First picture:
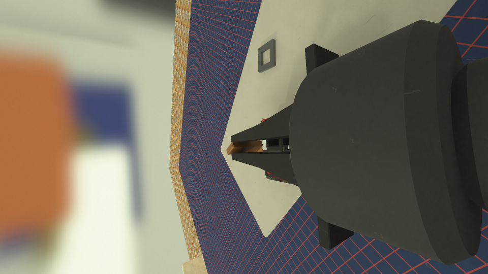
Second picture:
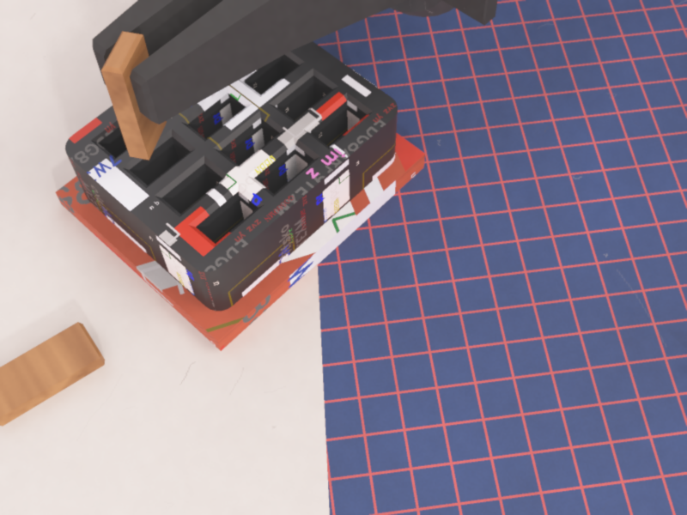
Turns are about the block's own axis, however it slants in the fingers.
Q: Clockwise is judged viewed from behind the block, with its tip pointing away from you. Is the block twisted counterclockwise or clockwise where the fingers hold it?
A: Counterclockwise

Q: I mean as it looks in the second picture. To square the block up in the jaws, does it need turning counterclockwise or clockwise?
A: Clockwise
